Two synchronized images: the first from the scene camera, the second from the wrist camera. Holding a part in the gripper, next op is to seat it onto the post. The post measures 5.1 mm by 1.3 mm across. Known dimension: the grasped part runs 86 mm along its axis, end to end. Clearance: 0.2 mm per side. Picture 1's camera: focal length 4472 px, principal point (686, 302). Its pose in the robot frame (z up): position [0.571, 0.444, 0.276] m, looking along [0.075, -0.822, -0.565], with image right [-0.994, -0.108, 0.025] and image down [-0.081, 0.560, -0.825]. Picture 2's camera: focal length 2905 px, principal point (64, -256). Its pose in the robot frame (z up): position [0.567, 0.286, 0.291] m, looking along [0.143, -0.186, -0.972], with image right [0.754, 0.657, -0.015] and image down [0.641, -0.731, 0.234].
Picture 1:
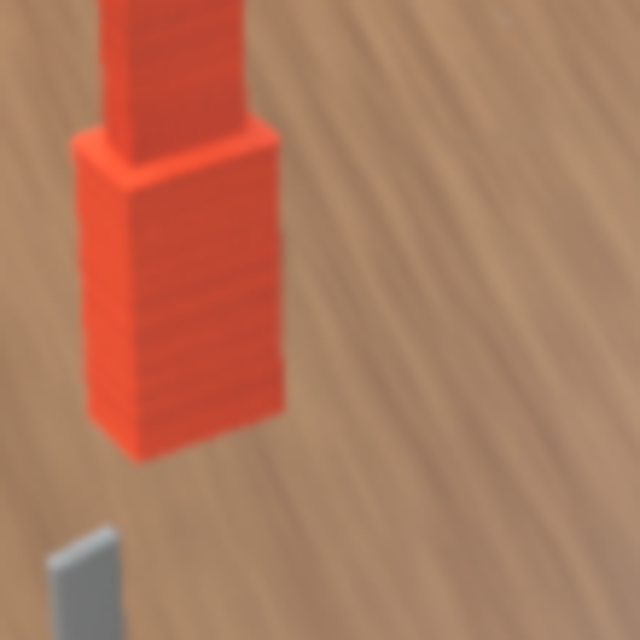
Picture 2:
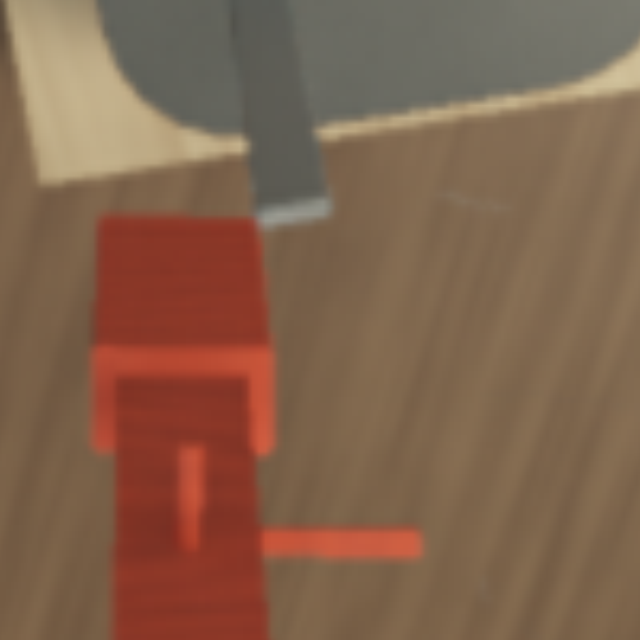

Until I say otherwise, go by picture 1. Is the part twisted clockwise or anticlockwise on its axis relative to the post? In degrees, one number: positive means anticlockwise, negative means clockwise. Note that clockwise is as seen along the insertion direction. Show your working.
Across its leading end, its midline runs from (110, 441) to (260, 388)
Matched to the post, that would run from (119, 448) to (251, 381)
So it's rolled about 10° clockwise
Final answer: -10
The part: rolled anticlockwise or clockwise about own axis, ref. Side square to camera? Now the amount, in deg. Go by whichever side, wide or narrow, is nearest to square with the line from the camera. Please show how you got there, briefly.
Across its leading end, its midline runs from (110, 441) to (260, 388)
Square to the camera, that would run from (100, 418) to (272, 411)
So it's rolled about 28° anticlockwise
Final answer: Anticlockwise, 28°
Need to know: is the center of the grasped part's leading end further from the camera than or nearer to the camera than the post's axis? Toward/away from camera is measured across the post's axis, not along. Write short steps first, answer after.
Picture 1: leading end at (186, 414), post at (82, 543)
Picture 2: leading end at (177, 261), post at (293, 214)
Let g be the gap along the axis, d the offset away from picture 1's camera, and s the offset to the right in picture 1
s ≈ 6.5 mm
In picture 1 it looks 7.2 mm out along the axis: 0.79 g + 0.61 d - 0.01 s = 7.2
In picture 2 it looks -7.7 mm across the axis (right is positive): -0.6 d - 0.8 s = -7.7
Solving: g = 6.0 mm, d = 4.2 mm
Final answer: Further
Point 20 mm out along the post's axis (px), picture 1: (64, 263)
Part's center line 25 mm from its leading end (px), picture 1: (172, 52)
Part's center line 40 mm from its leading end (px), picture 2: (188, 590)
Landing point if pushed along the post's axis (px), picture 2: (175, 223)
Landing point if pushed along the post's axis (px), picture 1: (190, 495)
